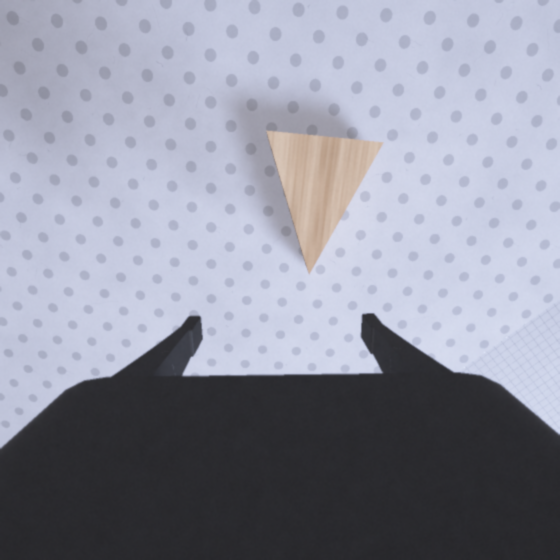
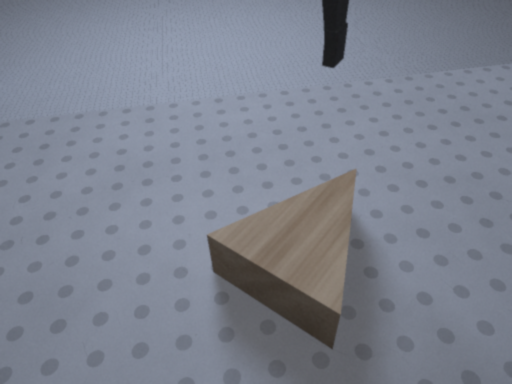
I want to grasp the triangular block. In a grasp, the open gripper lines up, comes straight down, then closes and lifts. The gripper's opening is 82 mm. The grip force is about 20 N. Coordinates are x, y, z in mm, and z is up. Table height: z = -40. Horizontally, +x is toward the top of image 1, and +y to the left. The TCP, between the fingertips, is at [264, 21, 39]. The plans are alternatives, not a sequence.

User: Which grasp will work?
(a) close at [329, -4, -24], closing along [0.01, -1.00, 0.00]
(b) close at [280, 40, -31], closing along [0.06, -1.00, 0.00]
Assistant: (a)

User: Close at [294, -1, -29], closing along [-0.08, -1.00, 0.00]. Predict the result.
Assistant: It's held firmly, and lifts cleanly.

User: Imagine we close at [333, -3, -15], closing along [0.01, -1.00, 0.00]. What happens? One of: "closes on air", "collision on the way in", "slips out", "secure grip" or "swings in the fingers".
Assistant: secure grip

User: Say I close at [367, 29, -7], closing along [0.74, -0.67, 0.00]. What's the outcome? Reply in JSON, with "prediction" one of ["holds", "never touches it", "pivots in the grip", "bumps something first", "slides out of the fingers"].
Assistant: {"prediction": "never touches it"}

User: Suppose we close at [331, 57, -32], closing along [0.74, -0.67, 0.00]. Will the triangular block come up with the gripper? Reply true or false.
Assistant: false

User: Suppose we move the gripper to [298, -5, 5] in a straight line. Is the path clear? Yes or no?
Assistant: Yes

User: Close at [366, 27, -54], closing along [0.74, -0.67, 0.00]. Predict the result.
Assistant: A finger hits the table on the way in.

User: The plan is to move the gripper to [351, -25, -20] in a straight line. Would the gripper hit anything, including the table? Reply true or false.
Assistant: true
